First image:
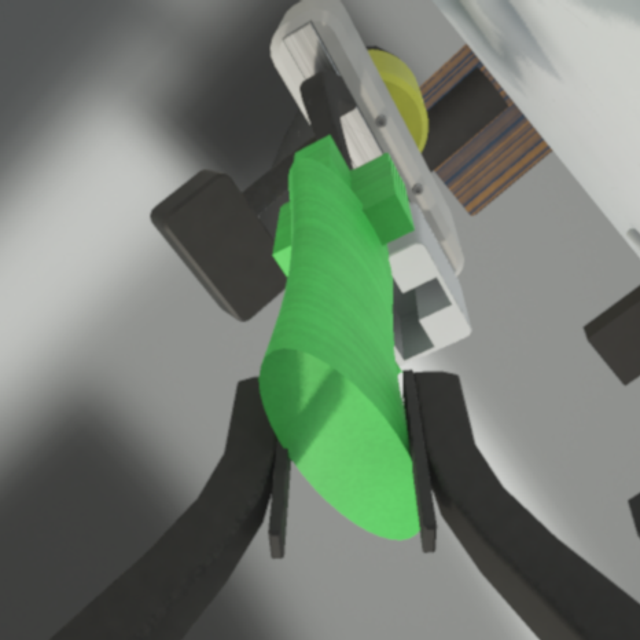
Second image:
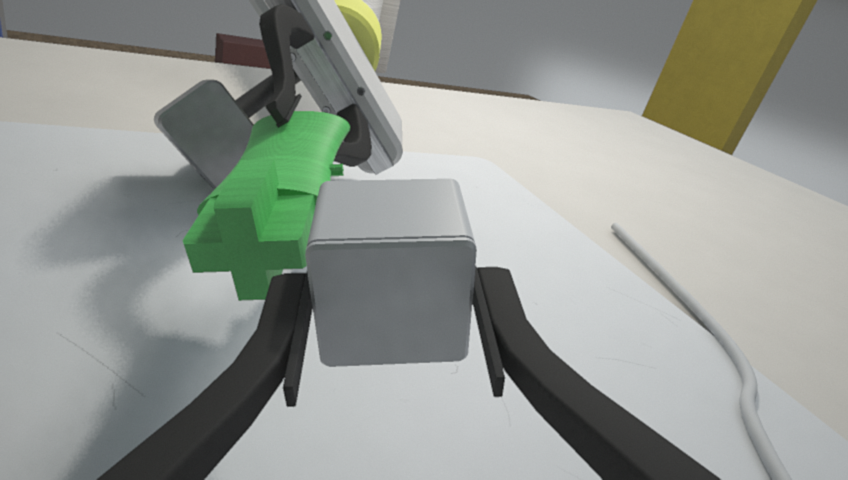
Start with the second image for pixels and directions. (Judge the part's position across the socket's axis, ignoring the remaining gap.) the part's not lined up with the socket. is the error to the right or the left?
to the left

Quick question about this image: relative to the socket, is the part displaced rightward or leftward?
It's displaced leftward.

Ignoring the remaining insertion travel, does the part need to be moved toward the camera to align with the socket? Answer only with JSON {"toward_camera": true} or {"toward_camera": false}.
{"toward_camera": true}

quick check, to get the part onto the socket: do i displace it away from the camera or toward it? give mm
toward the camera, 14 mm

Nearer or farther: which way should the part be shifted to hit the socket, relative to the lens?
Nearer
